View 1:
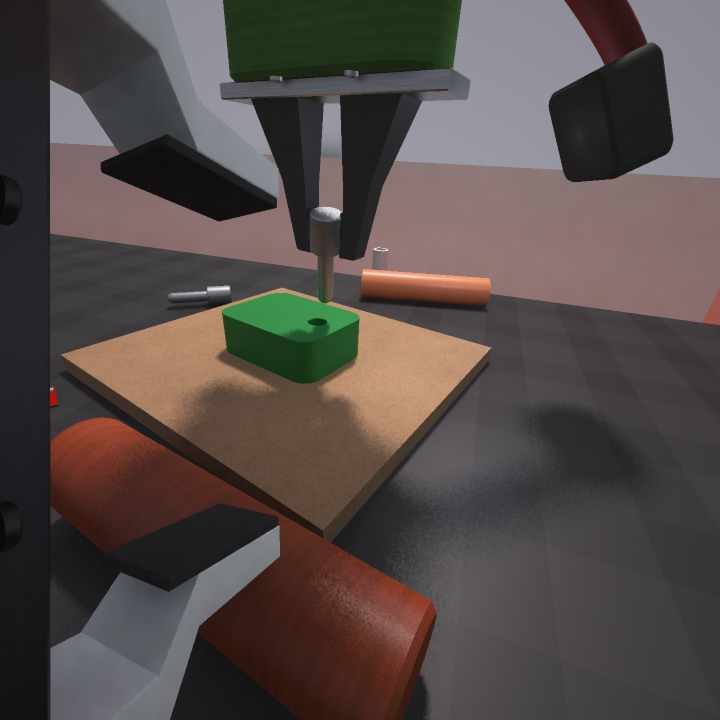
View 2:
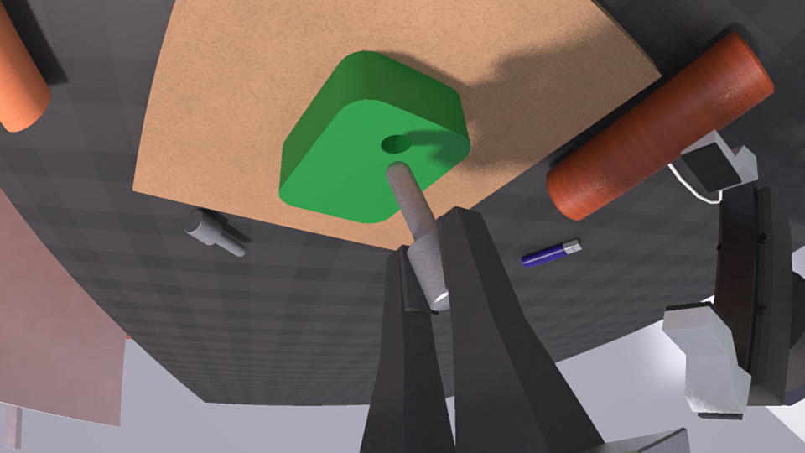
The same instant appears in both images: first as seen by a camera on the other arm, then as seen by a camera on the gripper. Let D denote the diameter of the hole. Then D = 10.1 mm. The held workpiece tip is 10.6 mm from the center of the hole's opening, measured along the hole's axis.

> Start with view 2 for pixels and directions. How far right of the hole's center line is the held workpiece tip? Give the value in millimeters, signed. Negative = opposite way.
-1.4
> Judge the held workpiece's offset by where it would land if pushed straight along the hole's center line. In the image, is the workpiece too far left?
Yes
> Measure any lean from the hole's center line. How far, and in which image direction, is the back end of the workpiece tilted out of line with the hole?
16° to the right
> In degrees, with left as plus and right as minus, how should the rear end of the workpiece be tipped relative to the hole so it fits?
+16°
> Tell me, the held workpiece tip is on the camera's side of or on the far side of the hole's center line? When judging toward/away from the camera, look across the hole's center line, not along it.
camera's side
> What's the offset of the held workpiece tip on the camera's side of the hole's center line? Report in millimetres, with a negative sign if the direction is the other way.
+3.8
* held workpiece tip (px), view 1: (324,301)
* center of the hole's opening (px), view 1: (317,321)
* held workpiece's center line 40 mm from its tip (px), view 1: (326,227)
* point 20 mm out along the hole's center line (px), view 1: (317,284)
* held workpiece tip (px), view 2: (394,164)
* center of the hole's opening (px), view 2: (396,145)
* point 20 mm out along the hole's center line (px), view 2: (401,196)
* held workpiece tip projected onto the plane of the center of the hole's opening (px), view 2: (391,138)
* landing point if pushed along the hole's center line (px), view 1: (324,320)
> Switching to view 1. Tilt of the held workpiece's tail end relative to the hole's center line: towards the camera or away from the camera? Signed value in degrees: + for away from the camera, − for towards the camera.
-16
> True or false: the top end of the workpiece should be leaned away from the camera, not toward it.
True
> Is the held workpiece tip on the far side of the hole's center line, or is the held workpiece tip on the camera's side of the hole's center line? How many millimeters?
far side, 1.2 mm
